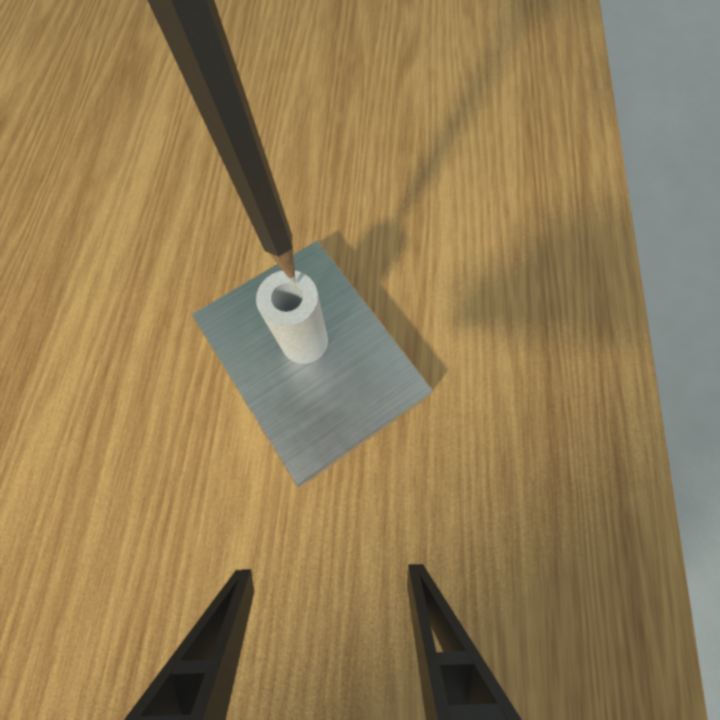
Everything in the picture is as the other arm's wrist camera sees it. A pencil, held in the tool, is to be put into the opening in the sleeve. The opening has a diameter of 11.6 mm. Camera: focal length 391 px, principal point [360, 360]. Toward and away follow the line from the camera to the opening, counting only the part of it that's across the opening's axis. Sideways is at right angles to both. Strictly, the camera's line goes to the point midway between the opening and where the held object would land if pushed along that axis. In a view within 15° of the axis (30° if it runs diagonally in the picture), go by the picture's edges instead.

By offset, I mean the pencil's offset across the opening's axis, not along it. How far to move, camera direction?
3.7 mm toward the camera.
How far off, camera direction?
3.7 mm too far from the camera.
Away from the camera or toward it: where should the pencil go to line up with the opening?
Toward it
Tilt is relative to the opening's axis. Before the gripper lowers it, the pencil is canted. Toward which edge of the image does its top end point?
Left
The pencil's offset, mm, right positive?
4.3 mm
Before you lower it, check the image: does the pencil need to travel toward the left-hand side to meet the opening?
Yes
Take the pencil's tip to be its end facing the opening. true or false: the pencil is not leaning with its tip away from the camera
true
